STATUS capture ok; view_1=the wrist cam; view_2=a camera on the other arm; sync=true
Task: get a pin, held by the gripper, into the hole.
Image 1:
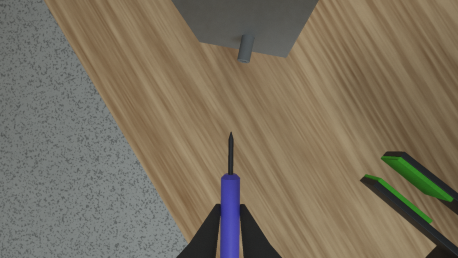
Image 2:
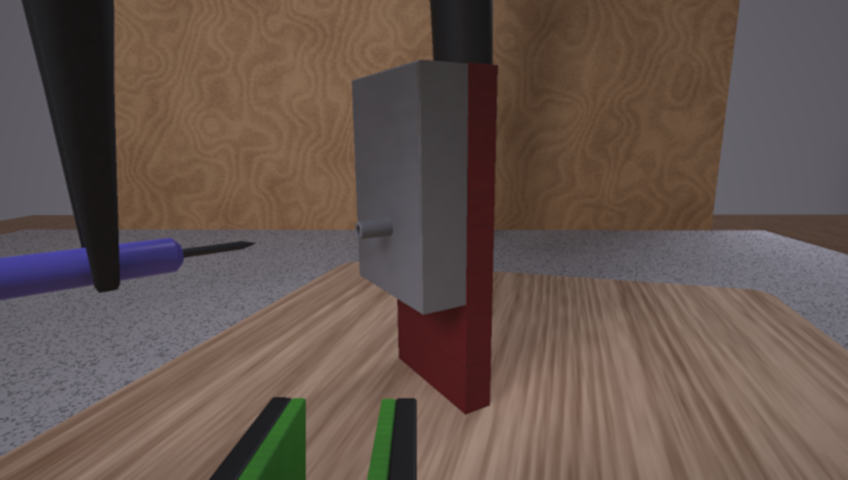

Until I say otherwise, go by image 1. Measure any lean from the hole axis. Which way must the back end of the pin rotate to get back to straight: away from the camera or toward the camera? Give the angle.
Away from the camera, 2°
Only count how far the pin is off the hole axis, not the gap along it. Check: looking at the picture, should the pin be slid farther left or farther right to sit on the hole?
Farther left
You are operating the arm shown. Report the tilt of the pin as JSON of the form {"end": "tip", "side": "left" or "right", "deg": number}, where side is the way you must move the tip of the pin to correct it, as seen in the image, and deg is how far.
{"end": "tip", "side": "right", "deg": 11}
